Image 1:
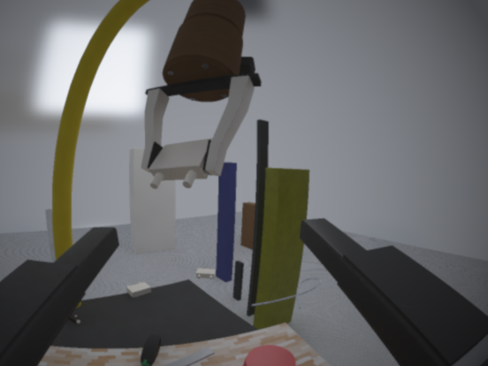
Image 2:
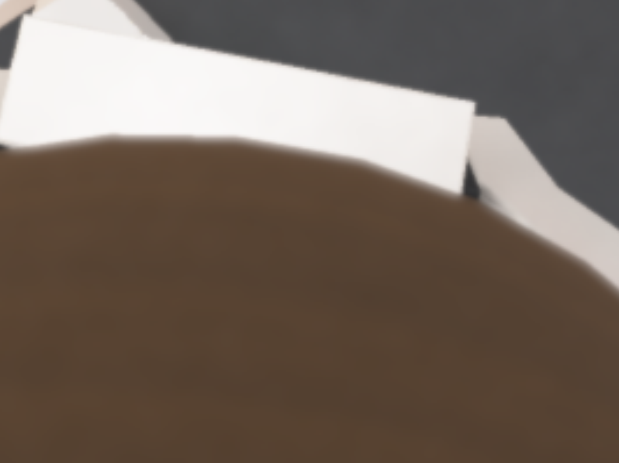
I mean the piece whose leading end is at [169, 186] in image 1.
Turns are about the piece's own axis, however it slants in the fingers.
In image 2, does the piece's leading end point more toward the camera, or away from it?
away
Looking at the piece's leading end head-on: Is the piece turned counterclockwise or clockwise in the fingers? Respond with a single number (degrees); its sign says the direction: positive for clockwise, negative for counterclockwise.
-6
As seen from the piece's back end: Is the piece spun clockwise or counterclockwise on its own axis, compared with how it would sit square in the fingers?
clockwise
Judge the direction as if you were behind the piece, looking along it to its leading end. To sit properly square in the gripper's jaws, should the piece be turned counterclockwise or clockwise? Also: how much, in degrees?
counterclockwise, 6°
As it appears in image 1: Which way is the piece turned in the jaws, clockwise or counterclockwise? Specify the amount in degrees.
counterclockwise, 6°
